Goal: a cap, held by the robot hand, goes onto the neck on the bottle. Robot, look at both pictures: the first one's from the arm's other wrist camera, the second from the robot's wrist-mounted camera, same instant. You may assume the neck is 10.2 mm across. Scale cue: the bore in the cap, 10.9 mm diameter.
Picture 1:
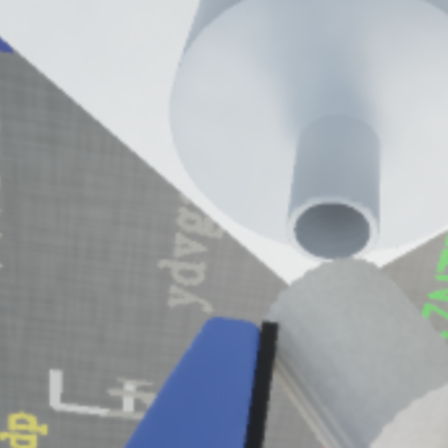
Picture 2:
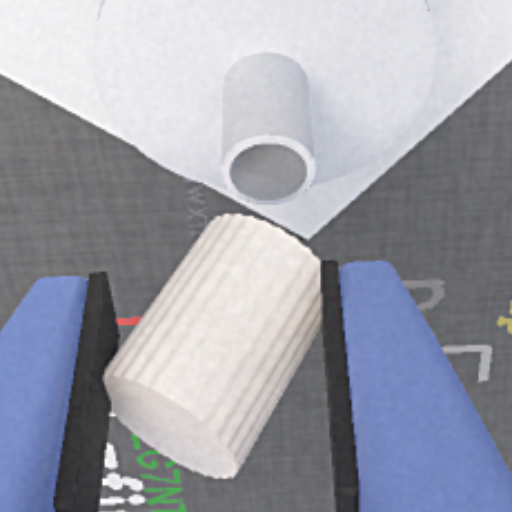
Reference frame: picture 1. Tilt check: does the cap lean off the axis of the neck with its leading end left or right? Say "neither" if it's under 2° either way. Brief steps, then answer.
Leading end at (326, 317)
10 mm back along its center line: (378, 382)
If it were straight, that would be at (319, 398)
The difference has a component of 57.5 px right
At about 10.97 px/mm, that's 57.5 / 10.97 = 5.2 mm
Its rear end leans asin(5.2 / 10) = 31° that way, so its leading end points left
Answer: left
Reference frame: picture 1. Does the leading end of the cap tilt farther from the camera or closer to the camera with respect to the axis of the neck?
farther
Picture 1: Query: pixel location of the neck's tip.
(332, 231)
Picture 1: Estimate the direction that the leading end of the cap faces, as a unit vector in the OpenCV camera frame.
[-0.56, -0.48, 0.67]
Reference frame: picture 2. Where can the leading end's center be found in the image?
(270, 264)
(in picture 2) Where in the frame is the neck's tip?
(268, 172)
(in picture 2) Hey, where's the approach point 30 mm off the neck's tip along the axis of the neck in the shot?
(274, 416)
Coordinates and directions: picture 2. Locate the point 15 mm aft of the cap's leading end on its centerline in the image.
(188, 393)
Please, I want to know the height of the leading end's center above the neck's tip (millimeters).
12.9 mm
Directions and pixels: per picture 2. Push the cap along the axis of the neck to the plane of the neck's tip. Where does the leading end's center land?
(268, 174)
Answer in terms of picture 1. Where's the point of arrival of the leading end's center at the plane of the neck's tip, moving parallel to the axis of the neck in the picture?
(333, 230)
